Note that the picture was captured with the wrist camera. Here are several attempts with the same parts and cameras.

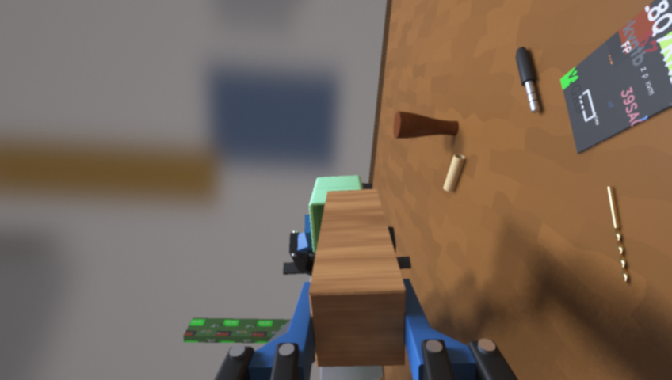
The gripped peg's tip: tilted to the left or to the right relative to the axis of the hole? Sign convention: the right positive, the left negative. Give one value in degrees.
1
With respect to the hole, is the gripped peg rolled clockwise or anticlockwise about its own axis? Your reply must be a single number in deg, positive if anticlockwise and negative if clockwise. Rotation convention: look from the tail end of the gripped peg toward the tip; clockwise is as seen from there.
0
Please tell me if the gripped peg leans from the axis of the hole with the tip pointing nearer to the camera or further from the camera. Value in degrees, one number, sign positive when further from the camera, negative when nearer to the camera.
-1
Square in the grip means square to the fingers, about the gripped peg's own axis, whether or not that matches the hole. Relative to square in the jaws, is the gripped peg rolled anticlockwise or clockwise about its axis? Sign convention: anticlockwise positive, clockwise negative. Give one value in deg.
0
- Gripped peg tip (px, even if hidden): (352, 212)
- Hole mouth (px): (338, 227)
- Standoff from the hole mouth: 0.6 mm

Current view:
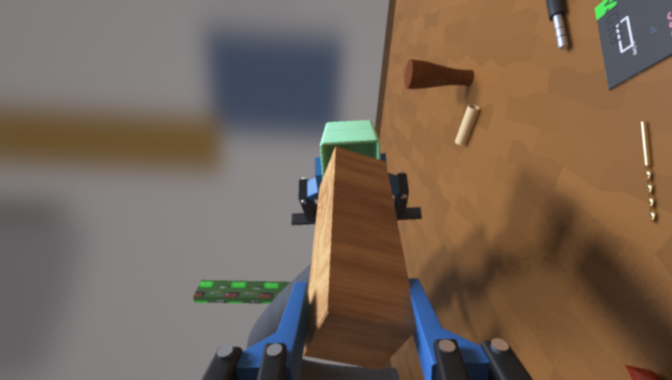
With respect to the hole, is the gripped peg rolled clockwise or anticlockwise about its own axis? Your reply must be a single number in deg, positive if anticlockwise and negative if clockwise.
-23
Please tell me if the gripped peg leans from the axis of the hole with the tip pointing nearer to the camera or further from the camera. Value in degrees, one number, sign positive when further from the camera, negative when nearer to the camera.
-14
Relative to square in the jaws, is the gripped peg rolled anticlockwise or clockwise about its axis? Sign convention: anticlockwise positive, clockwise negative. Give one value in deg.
-23
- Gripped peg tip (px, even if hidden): (351, 174)
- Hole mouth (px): (351, 169)
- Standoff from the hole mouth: 9.2 mm

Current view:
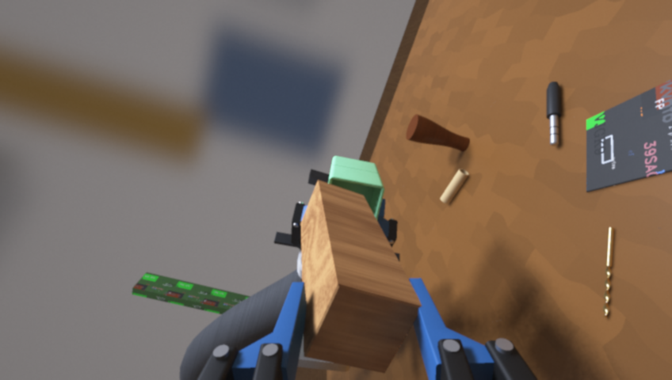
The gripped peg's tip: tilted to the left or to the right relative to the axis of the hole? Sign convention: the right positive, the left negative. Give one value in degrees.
-8
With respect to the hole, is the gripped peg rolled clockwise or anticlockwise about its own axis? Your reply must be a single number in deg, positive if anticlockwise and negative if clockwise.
-11
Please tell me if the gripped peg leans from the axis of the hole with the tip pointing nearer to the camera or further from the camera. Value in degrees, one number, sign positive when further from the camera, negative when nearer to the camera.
-2
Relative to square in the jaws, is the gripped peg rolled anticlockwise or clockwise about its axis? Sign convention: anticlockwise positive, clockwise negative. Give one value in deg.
-26
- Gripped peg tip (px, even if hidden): (331, 208)
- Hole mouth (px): (351, 207)
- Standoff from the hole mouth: 8.0 mm

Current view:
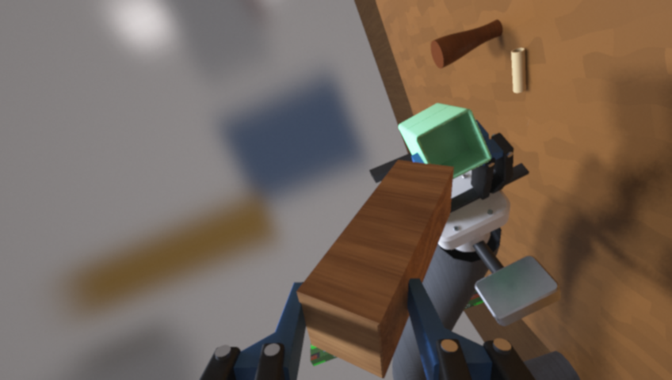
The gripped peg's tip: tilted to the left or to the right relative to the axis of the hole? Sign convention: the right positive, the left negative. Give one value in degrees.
28
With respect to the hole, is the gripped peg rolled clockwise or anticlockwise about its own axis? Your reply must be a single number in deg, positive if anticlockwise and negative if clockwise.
-26
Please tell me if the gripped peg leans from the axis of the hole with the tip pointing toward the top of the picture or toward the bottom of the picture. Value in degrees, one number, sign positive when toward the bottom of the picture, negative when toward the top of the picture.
-15
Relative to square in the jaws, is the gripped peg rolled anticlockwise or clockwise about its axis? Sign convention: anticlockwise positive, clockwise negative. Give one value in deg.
4
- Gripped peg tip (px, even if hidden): (424, 186)
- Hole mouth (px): (453, 148)
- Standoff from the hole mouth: 21.8 mm

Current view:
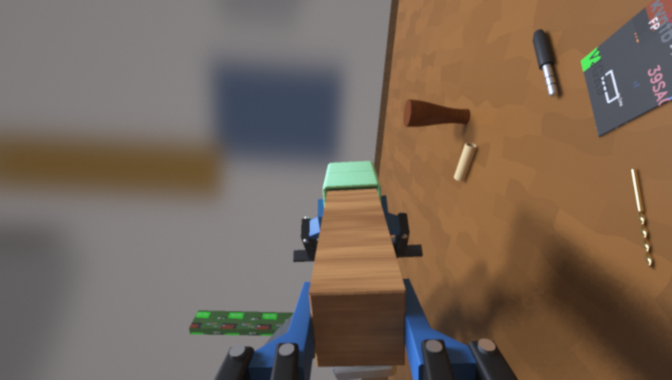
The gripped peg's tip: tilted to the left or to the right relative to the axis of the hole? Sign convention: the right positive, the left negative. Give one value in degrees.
0
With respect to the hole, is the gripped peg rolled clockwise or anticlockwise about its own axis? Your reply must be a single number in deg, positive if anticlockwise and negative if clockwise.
0
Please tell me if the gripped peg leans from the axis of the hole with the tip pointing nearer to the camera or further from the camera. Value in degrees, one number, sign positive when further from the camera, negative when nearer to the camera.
0
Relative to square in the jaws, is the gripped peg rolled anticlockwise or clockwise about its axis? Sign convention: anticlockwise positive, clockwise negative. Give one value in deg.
0
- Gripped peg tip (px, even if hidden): (352, 212)
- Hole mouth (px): (352, 211)
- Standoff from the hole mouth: 0.8 mm

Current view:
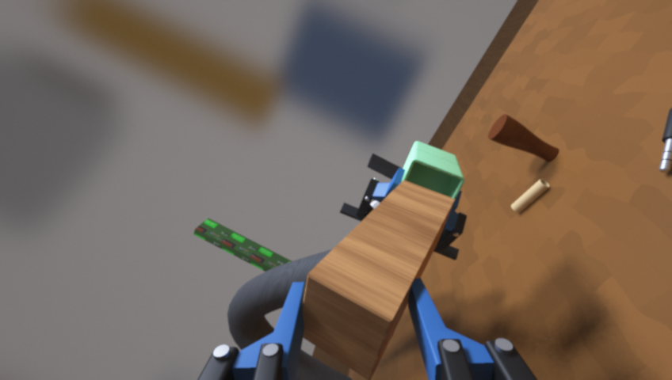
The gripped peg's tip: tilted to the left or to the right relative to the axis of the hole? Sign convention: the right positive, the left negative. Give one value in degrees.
15
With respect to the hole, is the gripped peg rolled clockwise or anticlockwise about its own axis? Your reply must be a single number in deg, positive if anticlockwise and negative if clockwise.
7
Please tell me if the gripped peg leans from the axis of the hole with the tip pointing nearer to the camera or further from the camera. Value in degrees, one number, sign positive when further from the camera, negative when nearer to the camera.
-1
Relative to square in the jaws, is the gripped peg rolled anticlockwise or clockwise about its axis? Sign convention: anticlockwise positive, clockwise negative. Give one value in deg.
-15
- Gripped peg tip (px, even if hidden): (421, 211)
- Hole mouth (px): (427, 192)
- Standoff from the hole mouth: 31.2 mm
